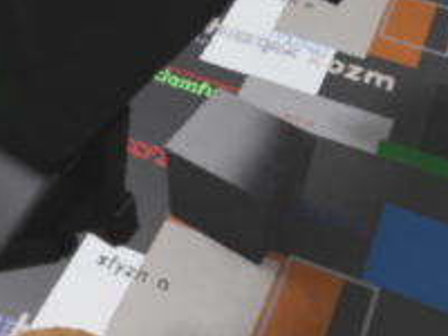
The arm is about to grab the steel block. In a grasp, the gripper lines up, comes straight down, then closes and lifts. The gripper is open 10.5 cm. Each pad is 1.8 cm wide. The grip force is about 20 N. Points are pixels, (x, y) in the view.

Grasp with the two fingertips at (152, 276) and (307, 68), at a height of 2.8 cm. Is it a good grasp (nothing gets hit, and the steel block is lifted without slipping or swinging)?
Yes.
